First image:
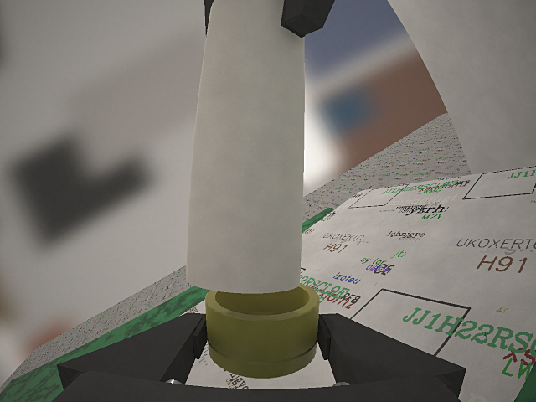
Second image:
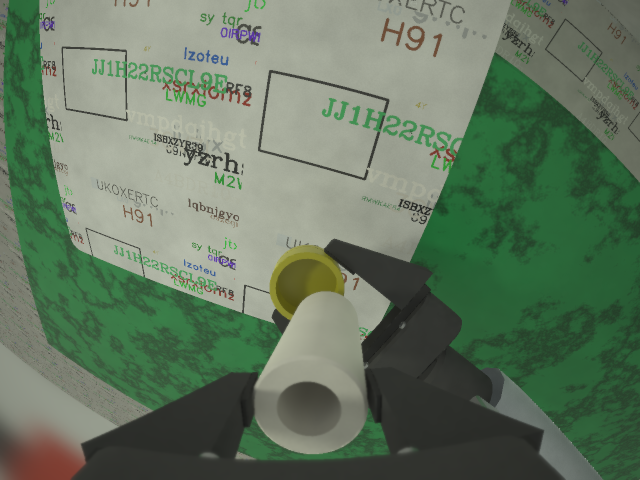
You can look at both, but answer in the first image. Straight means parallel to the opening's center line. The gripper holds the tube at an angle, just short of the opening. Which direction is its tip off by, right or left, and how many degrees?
Left, 2.2 degrees
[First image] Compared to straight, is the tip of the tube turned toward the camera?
Yes
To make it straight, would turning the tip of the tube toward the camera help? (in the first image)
No
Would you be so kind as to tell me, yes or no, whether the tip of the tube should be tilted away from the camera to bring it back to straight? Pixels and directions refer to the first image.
Yes
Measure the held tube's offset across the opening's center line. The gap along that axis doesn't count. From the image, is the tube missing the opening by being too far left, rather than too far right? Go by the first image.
Yes
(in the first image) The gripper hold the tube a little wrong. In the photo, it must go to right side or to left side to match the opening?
Right side
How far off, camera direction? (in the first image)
17.5 mm too close to the camera.
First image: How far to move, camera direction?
17.5 mm away from the camera.
